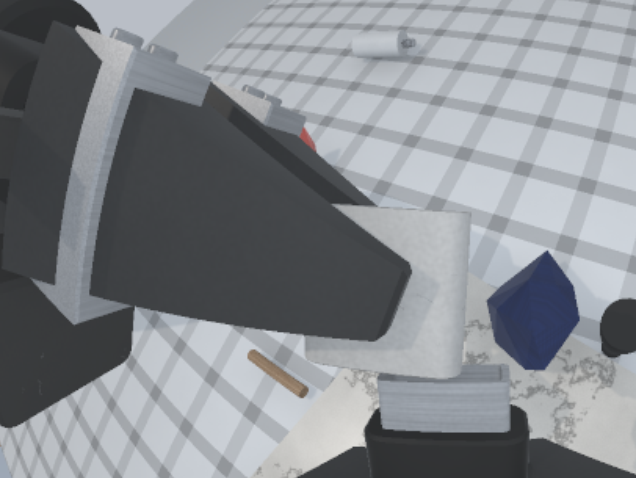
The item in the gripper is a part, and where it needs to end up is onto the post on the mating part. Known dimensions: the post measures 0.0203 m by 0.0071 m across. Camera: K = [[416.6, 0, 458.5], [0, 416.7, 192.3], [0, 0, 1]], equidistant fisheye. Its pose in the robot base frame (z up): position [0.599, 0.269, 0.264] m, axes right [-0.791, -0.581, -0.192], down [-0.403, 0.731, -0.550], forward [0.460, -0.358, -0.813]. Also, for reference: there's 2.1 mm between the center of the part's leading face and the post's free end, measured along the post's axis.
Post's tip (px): [444, 373]
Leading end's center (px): [384, 360]
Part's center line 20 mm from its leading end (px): [388, 234]
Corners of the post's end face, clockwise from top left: [386, 362], [509, 363], [510, 382], [374, 380]
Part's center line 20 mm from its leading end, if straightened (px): [375, 234]
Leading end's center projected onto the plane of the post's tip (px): [385, 371]
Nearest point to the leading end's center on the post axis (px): [443, 361]
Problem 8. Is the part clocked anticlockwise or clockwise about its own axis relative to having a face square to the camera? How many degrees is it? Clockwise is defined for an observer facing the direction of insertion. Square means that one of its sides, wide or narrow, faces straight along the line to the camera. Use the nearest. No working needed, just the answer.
Clockwise, 13°
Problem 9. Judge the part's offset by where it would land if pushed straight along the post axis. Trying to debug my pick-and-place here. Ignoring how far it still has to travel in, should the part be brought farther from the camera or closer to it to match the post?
Closer
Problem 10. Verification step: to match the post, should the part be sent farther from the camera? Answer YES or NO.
NO
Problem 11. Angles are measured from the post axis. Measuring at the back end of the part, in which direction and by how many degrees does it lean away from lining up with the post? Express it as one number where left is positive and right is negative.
-5°
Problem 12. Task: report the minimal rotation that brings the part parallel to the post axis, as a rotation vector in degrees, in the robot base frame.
[-3, 1, 4]
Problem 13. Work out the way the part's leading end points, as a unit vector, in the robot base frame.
[-0.37, 0.77, -0.52]
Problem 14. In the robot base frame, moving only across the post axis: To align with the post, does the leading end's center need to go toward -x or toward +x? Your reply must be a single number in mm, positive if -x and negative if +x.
+7.5
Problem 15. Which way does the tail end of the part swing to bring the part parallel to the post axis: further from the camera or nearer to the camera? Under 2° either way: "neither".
neither
